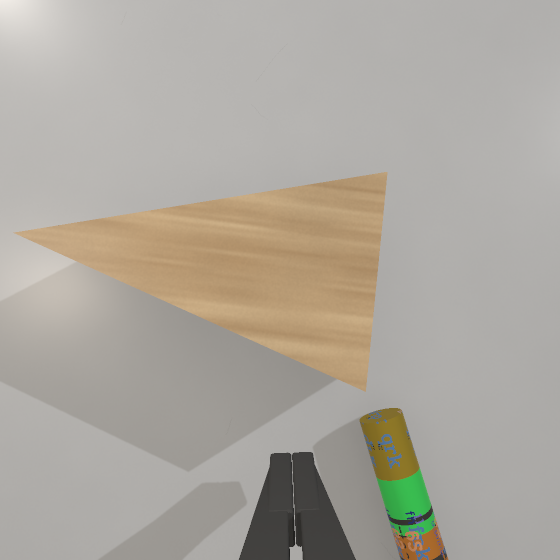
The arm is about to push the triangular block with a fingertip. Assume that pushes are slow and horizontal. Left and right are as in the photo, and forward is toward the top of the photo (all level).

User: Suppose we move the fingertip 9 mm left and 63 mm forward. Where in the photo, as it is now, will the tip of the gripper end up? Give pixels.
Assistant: (265, 281)

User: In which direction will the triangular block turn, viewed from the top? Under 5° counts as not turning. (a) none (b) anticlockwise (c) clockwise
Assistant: b

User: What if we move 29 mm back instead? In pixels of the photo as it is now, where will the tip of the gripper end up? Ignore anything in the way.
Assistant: (292, 558)

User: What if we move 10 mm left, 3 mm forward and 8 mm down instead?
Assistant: (264, 451)

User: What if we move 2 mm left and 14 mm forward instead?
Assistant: (285, 423)

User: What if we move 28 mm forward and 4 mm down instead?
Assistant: (291, 379)
